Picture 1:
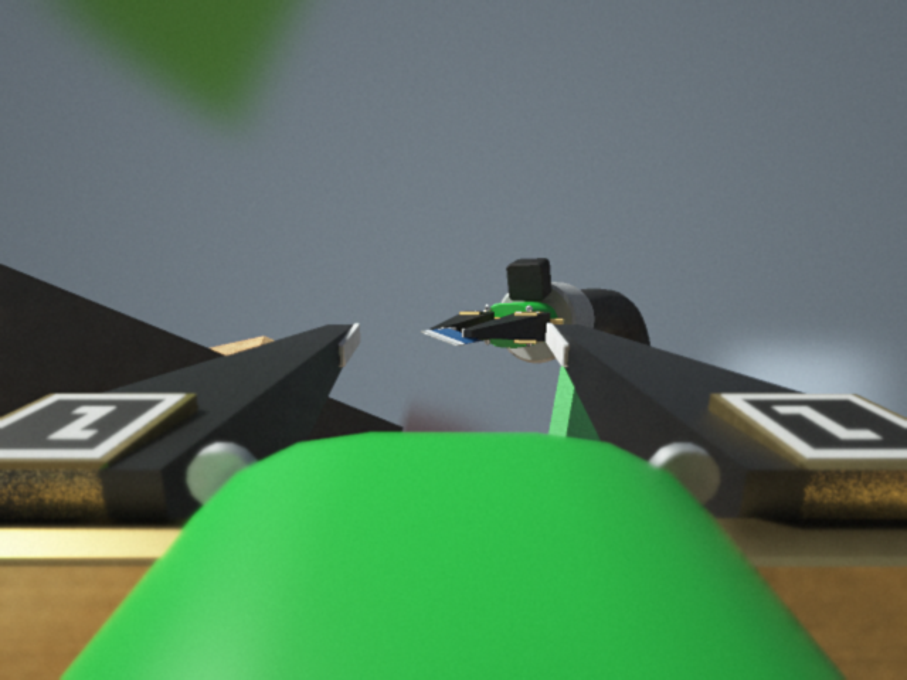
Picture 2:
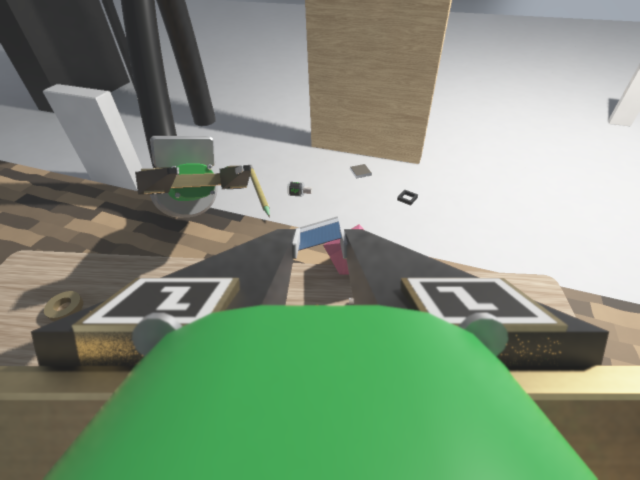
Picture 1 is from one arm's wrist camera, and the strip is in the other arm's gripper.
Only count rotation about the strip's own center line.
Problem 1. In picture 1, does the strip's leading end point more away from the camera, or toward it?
toward

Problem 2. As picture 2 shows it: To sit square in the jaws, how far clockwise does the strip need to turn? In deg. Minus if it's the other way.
17
